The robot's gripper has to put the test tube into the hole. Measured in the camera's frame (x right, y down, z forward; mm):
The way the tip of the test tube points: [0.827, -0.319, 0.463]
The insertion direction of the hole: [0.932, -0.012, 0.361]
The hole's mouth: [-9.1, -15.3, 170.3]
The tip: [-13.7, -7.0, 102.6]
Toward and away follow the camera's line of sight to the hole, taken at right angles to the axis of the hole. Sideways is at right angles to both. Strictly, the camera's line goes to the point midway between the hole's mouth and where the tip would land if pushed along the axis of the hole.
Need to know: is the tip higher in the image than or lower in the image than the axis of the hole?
lower
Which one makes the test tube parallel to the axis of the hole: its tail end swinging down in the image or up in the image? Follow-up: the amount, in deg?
up, 17°
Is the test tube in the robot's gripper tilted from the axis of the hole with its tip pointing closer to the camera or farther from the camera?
farther
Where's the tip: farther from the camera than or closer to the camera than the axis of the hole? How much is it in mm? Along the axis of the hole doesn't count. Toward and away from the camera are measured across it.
closer, 62 mm
